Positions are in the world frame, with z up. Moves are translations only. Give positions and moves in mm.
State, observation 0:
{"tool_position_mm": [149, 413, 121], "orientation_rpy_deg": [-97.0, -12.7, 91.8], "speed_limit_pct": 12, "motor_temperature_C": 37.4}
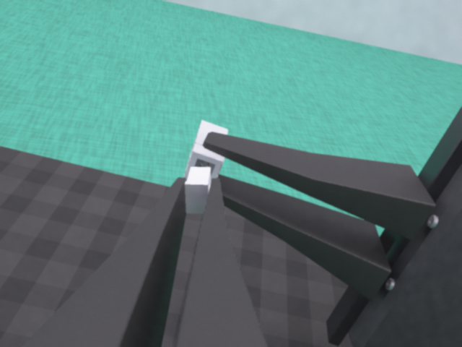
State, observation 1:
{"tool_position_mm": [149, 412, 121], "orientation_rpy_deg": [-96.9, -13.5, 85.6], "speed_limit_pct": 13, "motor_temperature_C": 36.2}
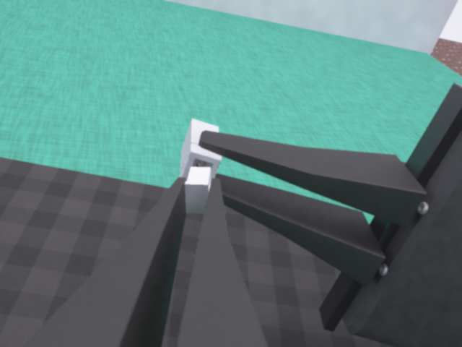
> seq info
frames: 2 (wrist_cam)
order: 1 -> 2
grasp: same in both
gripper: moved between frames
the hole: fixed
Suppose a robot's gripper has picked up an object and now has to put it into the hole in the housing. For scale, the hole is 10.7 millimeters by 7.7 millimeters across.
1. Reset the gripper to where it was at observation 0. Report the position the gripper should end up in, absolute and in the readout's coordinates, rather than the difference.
[149, 413, 121]
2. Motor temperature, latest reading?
36.2 C
